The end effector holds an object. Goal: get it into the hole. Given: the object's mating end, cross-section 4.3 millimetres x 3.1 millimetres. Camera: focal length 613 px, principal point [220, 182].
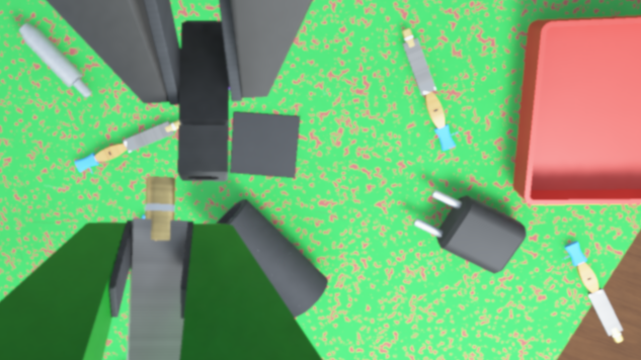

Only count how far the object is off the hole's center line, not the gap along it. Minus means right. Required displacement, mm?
-6.3 mm

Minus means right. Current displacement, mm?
6.3 mm
